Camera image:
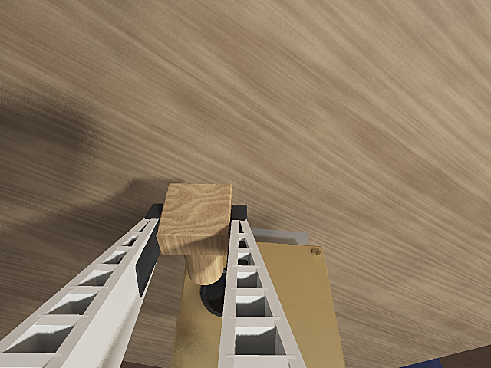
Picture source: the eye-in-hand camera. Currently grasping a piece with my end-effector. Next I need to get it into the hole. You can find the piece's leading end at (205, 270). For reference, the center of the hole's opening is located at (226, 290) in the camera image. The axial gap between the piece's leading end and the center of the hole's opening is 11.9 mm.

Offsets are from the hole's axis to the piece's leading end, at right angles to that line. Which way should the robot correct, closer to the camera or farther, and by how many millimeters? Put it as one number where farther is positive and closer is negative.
-4.2 mm
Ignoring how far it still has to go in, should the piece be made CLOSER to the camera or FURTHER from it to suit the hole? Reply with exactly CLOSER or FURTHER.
CLOSER
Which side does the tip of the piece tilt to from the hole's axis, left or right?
right
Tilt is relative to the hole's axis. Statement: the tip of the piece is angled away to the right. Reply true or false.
true
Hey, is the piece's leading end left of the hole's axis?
yes
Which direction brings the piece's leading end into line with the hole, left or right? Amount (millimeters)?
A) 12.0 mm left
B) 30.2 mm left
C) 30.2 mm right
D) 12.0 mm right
D
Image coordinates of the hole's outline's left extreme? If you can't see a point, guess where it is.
(206, 288)
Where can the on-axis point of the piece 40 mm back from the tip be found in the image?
(198, 222)
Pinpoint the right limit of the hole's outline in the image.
(246, 292)
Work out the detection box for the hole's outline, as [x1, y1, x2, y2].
[205, 272, 246, 311]
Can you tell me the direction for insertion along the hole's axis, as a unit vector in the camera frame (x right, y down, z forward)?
[-0.12, 0.69, 0.72]
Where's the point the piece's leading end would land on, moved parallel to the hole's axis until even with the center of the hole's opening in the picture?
(205, 281)
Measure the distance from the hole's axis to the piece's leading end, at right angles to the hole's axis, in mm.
12.7 mm
